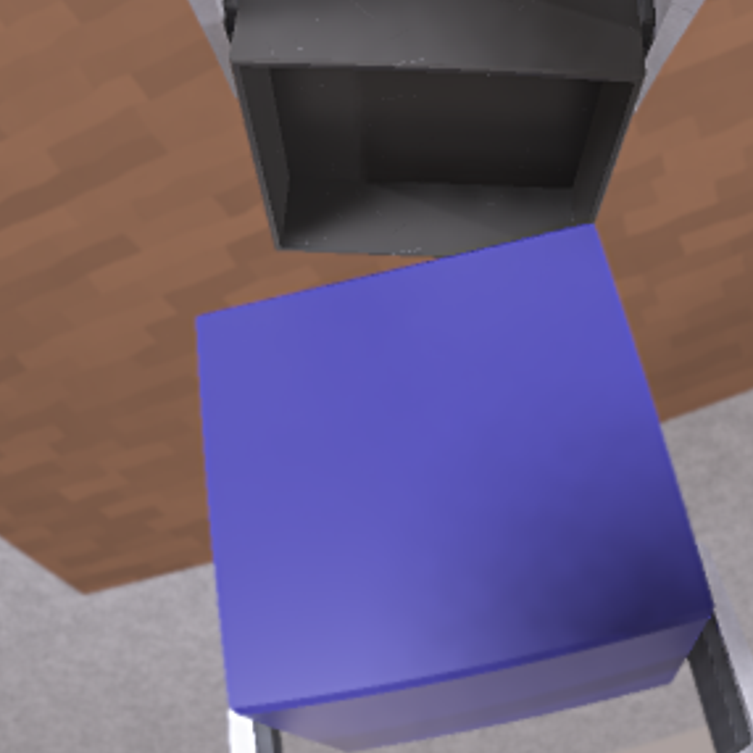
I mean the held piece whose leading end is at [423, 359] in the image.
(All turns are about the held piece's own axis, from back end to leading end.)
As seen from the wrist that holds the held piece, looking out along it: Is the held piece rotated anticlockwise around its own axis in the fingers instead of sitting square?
yes
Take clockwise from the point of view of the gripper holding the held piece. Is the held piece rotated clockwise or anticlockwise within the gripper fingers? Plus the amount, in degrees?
10 degrees anticlockwise
